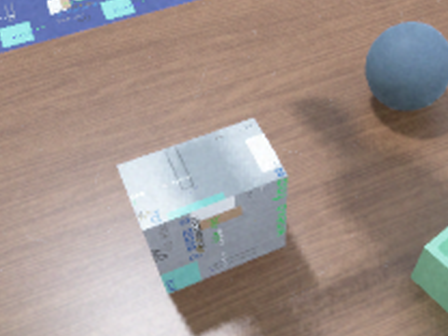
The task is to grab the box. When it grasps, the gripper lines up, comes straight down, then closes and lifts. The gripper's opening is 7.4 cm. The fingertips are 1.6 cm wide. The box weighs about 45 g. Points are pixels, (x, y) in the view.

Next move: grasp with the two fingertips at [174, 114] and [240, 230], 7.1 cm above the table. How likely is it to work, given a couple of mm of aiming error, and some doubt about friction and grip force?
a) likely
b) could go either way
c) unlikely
c
